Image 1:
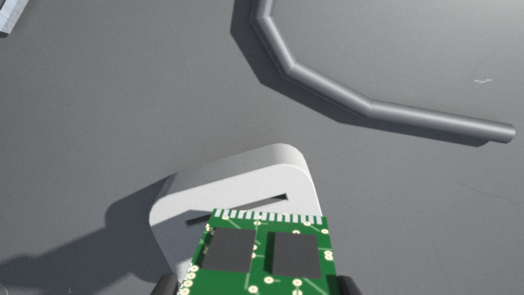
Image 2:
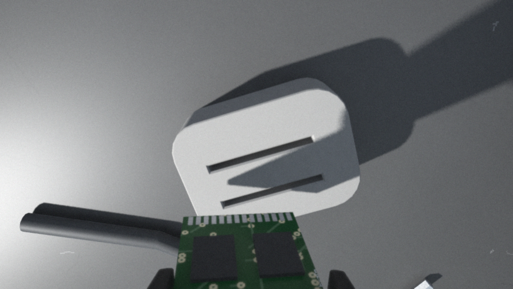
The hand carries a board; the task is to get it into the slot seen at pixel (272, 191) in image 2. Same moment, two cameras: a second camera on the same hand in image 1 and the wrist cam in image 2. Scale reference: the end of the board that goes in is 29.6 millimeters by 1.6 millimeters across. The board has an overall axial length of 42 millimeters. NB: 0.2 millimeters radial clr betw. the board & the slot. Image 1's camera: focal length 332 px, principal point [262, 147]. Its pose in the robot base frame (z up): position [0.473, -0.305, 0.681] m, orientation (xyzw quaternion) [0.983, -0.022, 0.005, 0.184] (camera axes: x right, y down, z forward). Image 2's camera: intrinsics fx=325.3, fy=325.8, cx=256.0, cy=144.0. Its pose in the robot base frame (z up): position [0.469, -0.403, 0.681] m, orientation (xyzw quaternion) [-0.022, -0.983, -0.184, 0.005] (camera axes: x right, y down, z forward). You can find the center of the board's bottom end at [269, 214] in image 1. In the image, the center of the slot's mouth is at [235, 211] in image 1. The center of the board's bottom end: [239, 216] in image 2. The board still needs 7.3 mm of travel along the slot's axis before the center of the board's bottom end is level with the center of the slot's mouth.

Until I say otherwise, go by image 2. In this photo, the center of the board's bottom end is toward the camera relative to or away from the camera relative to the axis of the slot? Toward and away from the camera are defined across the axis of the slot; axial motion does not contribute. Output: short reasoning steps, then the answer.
Image 2: leading end at [239, 216], slot at [272, 191]
Image 1: leading end at [269, 214], slot at [235, 211]
Let g be the gap along the axis, d the offset away from image 2's camera, and s the offset to the right in image 2
s ≈ -9.5 mm
In image 2 it looks 5.5 mm out along the axis: 0.5 g + 0.86 d + 0.09 s = 5.5
In image 1 it looks 0.1 mm out along the axis: 0.53 g - 0.84 d + 0.12 s = 0.1
Solving: g = 7.3 mm, d = 3.1 mm
=> Away
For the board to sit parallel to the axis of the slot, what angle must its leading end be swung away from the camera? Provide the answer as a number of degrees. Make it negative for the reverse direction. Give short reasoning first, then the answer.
If it were straight, the board would be seen about 34° from end-on
It's seen about 35° from end-on
Its back end leans 35 - 34 = 1° away from the camera, so its leading end points toward the camera
=> 1
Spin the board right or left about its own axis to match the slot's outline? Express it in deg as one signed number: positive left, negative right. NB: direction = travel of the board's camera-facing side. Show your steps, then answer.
Across its leading end, its midline runs from [183, 218] to [292, 213]
Matched to the slot, that would run from [187, 233] to [290, 199]
So it's rolled about 19° right
=> 19
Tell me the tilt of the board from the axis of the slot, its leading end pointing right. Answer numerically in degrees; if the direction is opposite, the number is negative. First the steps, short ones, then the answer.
Leading end at [239, 216]
20 mm back along its center line: [246, 270]
If it were straight, that would be at [236, 269]
The difference has a component of 9.6 px right
At about 4.66 px/mm, that's 9.6 / 4.66 = 2.1 mm
Its back end leans asin(2.1 / 20) = 6° that way, so its leading end points left
=> -6
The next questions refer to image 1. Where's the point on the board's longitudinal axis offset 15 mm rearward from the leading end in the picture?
[265, 250]
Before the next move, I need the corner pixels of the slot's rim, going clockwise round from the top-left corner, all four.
[185, 221], [284, 194], [286, 200], [188, 227]
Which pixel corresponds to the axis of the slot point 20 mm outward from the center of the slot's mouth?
[230, 257]
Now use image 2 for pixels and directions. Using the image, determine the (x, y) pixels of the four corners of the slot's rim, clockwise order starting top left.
[222, 202], [321, 174], [323, 180], [224, 207]
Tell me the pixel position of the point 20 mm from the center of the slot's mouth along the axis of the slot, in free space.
[277, 234]
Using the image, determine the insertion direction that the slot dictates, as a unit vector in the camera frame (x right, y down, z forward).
[-0.02, -0.36, 0.93]
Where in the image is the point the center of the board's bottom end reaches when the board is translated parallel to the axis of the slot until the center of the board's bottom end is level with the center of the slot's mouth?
[239, 202]
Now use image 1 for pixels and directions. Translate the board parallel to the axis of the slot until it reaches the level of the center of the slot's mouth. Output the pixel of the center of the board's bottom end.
[268, 200]
